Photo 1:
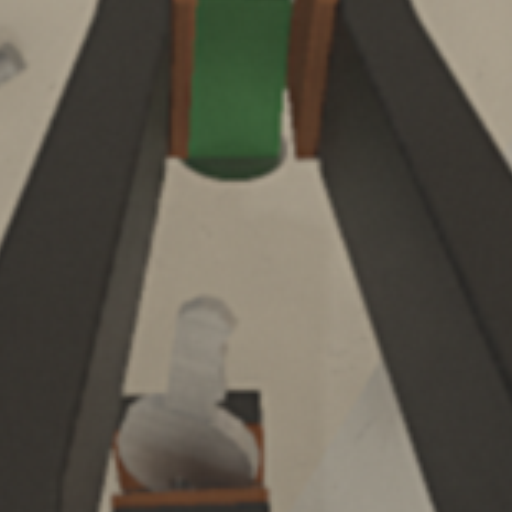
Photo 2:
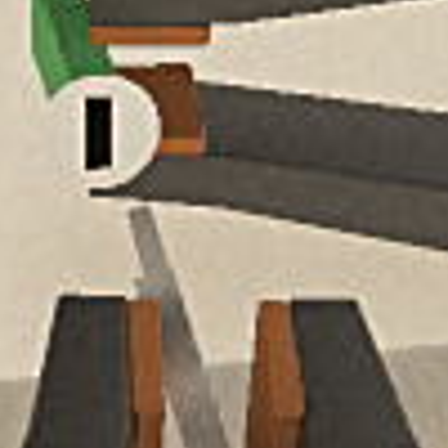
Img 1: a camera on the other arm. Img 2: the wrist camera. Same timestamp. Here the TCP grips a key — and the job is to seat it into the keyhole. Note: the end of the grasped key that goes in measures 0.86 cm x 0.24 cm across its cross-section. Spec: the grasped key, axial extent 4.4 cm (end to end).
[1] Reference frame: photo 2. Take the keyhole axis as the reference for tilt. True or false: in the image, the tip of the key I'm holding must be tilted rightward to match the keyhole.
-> False
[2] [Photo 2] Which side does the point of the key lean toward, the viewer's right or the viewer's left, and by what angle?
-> The viewer's right, 2.5°
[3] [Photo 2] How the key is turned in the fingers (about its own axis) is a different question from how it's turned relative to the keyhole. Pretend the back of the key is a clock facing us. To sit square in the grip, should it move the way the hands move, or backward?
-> It should move the way the hands move, 18.9°.
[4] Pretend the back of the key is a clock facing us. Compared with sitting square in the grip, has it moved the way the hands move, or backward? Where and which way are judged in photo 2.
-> It has moved backward, 18.9°.
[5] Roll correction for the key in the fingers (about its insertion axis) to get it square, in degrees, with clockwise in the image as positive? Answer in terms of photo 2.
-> 18.9°
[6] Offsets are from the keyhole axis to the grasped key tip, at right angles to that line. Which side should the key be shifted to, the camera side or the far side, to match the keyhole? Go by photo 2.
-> The far side, 1.0 mm.
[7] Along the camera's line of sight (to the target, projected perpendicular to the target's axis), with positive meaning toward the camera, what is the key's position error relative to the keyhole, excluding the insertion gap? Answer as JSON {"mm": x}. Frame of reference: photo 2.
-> {"mm": 1.0}
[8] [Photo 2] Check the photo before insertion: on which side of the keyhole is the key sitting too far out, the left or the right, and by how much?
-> The right, 1.0 mm
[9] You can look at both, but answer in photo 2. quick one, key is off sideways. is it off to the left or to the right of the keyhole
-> to the right
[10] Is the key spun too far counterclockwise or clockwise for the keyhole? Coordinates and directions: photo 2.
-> Counterclockwise
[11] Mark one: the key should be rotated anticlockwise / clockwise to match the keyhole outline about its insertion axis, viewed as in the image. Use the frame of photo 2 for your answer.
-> clockwise
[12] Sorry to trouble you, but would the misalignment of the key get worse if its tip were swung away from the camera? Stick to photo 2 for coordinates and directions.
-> Yes
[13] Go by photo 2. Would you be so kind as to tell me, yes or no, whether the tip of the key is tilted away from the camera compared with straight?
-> Yes
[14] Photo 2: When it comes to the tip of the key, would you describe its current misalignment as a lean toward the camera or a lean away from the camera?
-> Away
